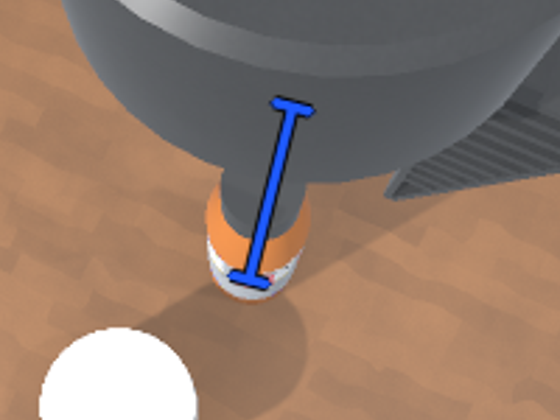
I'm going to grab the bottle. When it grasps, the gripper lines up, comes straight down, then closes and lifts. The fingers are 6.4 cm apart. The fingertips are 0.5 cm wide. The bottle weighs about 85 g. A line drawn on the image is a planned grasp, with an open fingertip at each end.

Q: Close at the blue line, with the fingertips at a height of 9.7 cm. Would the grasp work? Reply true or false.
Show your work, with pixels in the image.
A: Open fingertips: (249, 279) and (292, 107)
Way in: clear.
The fingers overlap it by 2.0 cm from their tips.
Width at the pads: 2.8 cm
Once gripped, the pads press on it head-on.
Weight: about 85 g
Center of mass: (255, 235), 0.3 cm horizontally from the middle of where it's gripped
The pads can hold that.
Answer: true
